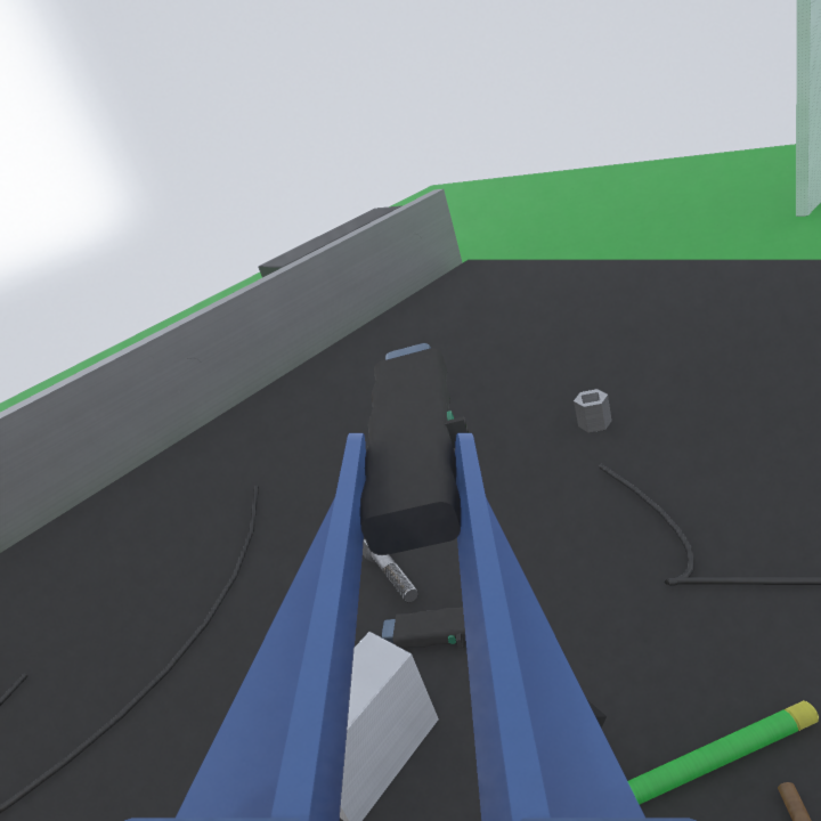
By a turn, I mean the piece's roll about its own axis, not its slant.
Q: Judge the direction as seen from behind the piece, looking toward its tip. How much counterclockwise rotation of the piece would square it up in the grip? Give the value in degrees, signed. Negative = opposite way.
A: -16.1

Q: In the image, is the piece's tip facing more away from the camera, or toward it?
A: Away

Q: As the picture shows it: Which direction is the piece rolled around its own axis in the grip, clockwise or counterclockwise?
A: Counterclockwise
